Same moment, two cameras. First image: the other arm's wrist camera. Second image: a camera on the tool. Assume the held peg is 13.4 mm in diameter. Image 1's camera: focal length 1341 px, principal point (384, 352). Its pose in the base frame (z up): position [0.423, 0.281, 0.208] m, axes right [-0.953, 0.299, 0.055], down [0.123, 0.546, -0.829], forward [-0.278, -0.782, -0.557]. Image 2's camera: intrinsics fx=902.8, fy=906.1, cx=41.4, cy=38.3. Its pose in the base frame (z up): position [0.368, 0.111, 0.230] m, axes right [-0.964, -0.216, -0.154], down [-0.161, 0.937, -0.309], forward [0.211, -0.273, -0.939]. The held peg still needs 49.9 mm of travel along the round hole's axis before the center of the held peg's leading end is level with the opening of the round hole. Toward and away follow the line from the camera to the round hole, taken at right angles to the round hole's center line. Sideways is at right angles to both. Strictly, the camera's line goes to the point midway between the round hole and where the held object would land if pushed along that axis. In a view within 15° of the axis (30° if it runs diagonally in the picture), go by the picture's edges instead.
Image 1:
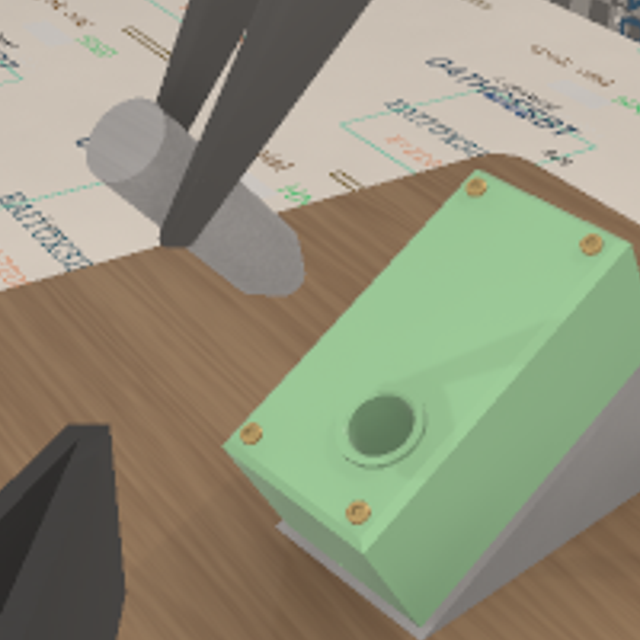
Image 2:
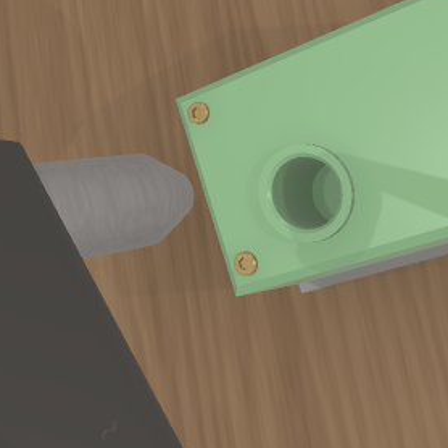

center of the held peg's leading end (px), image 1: (287, 277)
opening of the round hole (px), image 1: (379, 423)
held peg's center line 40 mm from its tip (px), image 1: (155, 165)
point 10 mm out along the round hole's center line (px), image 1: (363, 397)
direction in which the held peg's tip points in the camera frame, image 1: [0.42, 0.36, 0.83]
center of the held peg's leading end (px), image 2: (176, 194)
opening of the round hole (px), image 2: (303, 192)
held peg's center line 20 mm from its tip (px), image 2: (82, 208)
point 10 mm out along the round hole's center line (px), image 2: (282, 193)
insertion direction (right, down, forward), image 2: [0.62, 0.13, 0.78]
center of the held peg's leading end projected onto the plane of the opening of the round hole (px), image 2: (304, 193)
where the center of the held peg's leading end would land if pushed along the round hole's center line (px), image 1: (379, 423)

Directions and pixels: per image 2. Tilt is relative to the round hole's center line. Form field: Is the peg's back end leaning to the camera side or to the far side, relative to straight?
The back end leans 11° to the far side.

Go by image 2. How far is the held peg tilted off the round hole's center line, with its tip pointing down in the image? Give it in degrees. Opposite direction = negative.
-5

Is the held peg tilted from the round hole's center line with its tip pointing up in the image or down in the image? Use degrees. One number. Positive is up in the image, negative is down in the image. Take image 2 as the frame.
5

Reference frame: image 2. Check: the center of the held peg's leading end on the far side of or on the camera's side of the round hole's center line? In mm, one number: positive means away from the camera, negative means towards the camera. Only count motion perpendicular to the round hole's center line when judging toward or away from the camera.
-0.1
